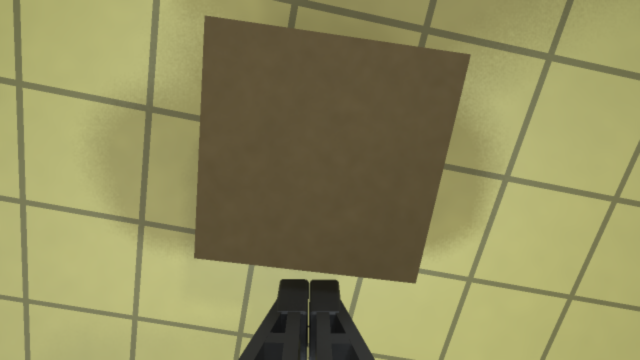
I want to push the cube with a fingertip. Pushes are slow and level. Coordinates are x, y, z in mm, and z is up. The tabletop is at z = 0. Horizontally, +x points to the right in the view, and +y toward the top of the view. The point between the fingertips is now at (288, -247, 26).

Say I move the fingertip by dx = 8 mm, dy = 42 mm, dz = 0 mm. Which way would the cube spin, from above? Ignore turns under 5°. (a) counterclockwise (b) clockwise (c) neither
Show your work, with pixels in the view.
The push goes from (309, 301) to (338, 159).
In the view, it goes mostly up.
The center of mass is at (320, 139).
The push's line passes right of the center of mass.
Pushing up, right of the center of mass, turns it counterclockwise.
Answer: a

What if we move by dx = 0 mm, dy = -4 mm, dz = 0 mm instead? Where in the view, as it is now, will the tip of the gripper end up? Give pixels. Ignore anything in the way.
(309, 313)
